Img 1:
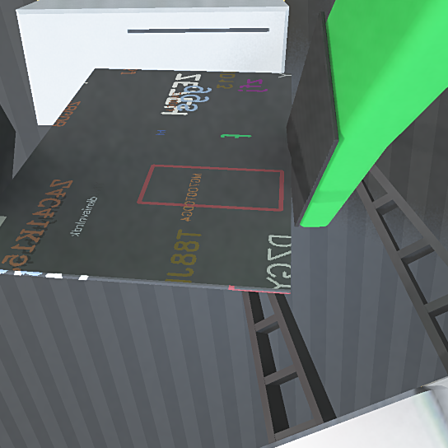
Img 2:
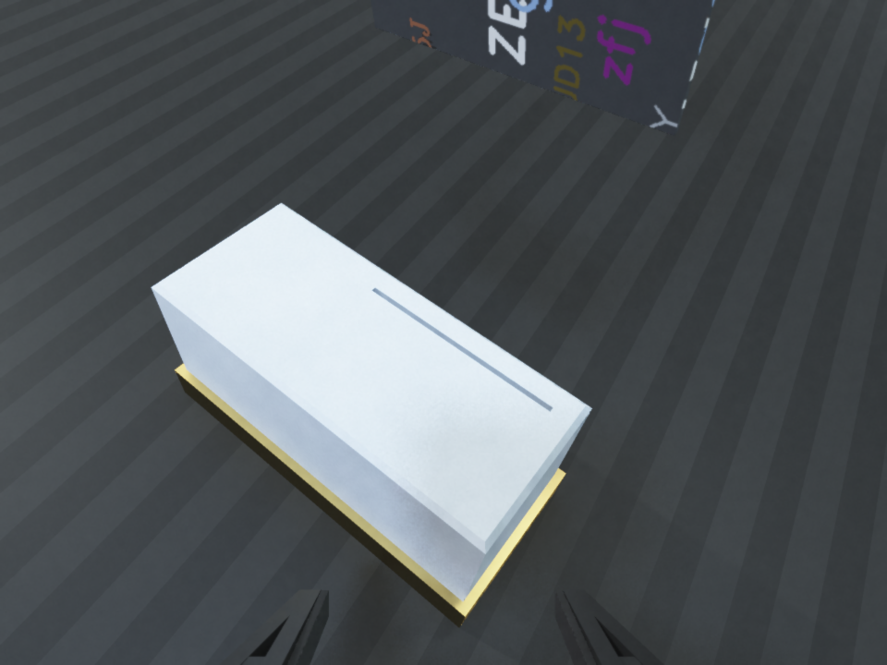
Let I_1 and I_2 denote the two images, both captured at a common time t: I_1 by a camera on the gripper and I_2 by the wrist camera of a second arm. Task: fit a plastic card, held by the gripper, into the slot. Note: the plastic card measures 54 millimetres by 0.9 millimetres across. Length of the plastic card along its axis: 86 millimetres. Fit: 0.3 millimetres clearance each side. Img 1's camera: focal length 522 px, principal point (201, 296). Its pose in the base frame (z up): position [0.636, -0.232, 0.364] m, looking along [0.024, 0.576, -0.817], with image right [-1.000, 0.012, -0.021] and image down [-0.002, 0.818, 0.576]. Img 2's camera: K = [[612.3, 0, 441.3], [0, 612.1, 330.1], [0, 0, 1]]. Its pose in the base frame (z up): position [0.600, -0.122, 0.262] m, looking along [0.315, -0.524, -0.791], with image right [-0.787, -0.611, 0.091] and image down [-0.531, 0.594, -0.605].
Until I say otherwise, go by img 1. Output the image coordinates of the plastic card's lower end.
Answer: (191, 72)
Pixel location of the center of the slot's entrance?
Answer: (198, 30)
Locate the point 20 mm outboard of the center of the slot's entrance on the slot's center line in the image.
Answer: (196, 39)
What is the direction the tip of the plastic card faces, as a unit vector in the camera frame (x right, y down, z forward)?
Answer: [0.13, -0.68, 0.72]
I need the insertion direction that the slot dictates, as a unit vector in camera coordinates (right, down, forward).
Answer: [0.02, -0.58, 0.82]
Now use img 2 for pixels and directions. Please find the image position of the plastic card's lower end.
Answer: (509, 74)
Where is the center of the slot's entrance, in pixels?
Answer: (457, 345)
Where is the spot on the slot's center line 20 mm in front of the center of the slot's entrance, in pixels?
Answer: (467, 292)
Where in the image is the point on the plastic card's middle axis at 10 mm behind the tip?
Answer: (509, 9)
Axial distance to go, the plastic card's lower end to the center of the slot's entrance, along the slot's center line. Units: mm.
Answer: 70.6 mm
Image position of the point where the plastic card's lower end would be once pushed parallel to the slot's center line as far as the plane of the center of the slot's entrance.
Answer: (457, 345)
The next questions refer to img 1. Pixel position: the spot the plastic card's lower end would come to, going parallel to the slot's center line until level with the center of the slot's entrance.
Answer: (198, 30)
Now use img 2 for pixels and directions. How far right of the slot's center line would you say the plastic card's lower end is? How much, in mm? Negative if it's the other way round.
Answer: 0.0
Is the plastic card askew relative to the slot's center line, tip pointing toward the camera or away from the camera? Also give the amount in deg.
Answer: away, 4 deg
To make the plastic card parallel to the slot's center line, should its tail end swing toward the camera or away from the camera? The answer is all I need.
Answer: away
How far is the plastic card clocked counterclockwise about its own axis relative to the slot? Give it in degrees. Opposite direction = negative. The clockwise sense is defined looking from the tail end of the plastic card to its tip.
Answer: 0
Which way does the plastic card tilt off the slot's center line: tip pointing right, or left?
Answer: right
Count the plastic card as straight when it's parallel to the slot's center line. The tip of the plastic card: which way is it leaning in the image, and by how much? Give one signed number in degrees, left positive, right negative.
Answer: -9°
